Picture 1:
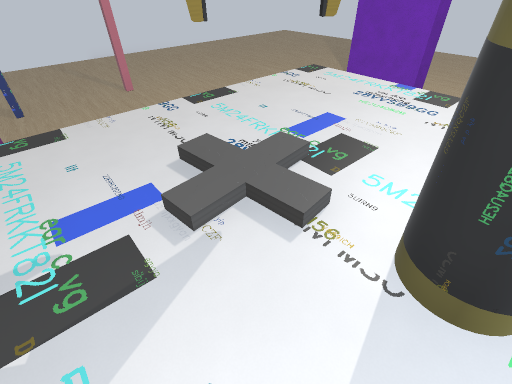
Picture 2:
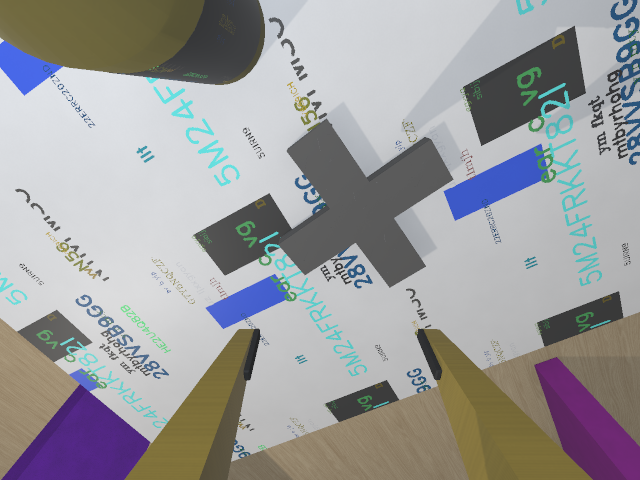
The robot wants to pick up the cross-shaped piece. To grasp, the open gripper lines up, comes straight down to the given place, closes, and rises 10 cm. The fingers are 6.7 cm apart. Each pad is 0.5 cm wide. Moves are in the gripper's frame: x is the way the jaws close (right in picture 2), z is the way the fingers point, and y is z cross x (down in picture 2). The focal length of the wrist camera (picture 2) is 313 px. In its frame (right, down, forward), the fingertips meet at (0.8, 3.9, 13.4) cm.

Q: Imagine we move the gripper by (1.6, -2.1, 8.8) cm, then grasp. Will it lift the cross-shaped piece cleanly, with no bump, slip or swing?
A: Yes.

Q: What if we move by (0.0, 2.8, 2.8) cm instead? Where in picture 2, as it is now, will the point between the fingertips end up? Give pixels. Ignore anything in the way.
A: (333, 337)

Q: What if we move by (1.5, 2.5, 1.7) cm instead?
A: (365, 348)

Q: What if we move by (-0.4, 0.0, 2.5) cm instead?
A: (328, 298)
